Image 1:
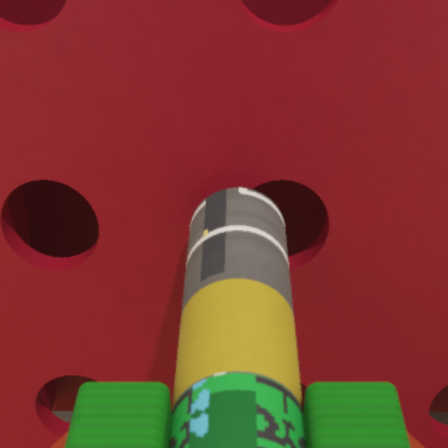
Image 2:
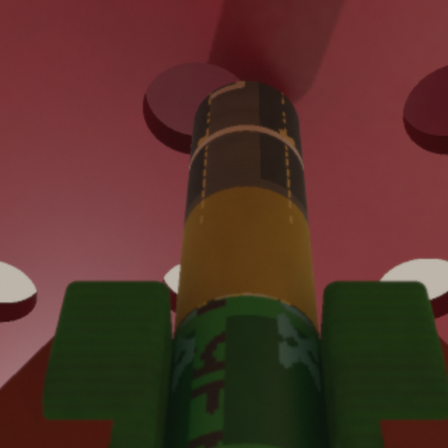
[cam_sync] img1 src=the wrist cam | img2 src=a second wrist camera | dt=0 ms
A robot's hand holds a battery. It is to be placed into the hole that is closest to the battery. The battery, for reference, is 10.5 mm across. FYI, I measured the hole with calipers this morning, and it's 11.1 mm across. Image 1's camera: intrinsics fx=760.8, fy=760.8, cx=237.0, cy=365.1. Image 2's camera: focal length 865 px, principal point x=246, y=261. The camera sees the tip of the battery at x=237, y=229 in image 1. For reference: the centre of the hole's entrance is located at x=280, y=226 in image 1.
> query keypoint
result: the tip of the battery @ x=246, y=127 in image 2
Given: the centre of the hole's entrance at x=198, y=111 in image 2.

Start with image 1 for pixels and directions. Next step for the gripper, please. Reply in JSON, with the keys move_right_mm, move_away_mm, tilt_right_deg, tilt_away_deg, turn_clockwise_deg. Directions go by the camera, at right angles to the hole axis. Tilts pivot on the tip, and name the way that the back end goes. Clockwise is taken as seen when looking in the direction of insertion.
{"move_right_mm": 4.8, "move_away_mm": 0.9, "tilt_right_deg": 0, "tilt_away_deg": -5, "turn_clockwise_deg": 0}
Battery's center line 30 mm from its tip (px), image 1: x=237, y=414
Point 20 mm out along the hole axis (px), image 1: x=290, y=317
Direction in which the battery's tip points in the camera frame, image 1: [0.00, -0.63, 0.77]
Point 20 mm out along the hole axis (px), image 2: x=188, y=247
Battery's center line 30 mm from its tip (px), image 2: x=246, y=340
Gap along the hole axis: 2 mm
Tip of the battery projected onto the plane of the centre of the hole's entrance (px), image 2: x=246, y=115
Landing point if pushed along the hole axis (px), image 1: x=237, y=222
